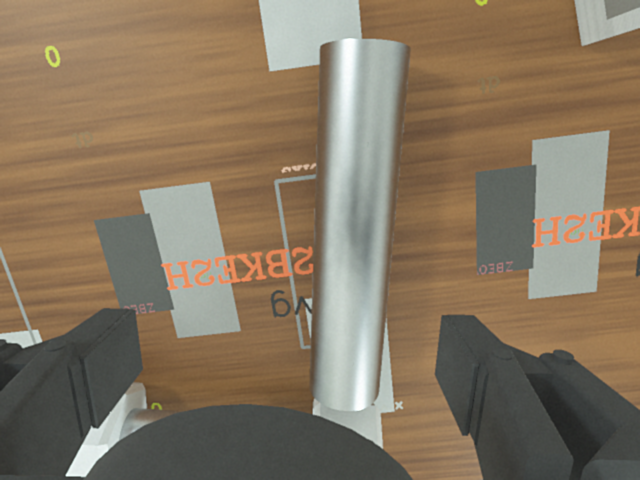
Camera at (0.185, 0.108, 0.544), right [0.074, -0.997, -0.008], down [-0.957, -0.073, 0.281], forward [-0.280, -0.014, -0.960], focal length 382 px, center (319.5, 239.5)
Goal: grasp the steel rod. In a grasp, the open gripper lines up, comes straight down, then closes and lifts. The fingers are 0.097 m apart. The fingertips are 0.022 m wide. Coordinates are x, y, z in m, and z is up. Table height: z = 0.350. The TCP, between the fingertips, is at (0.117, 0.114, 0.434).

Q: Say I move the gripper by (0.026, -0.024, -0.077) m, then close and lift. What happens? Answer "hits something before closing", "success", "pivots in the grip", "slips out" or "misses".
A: success

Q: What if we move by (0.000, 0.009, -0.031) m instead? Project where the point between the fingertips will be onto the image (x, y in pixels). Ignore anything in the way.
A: (272, 299)

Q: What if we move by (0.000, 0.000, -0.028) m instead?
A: (294, 303)

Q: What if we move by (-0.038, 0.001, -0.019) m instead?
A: (285, 400)

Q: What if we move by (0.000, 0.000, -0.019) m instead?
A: (293, 314)

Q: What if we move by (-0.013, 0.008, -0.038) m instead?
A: (276, 320)

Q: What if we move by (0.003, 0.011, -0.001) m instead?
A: (254, 329)

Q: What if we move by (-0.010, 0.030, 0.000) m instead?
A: (198, 363)

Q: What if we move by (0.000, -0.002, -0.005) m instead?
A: (294, 335)
